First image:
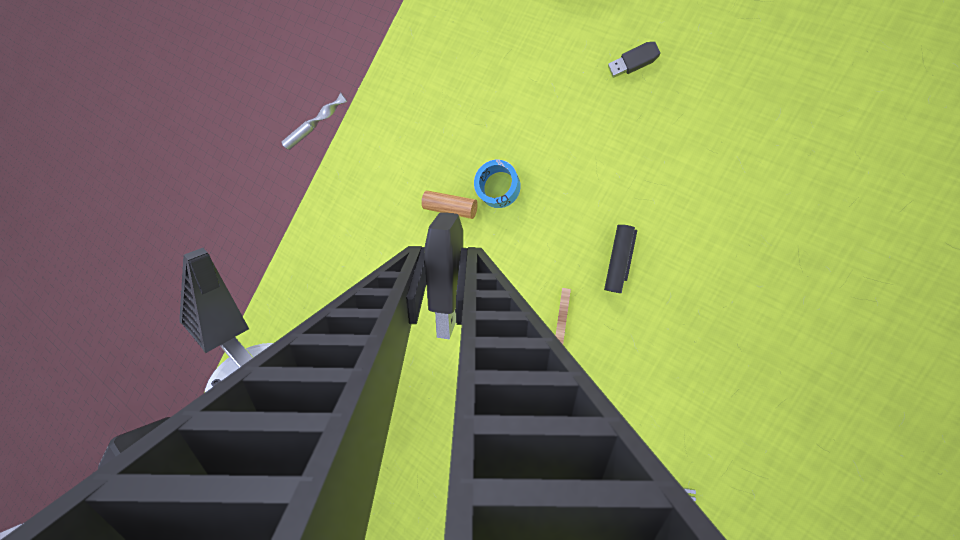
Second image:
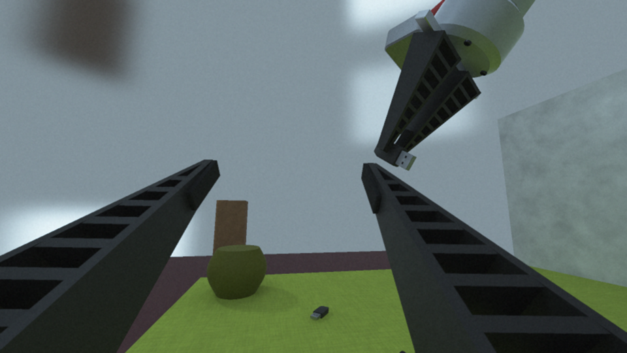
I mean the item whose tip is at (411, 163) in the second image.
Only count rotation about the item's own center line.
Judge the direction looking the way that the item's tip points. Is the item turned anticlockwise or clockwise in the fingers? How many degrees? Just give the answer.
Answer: 10.3° clockwise
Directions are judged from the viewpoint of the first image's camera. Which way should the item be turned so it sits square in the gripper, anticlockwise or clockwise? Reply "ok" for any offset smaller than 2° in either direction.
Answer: Anticlockwise
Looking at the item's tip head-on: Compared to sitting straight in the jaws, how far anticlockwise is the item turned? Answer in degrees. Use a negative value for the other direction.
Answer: 10.3
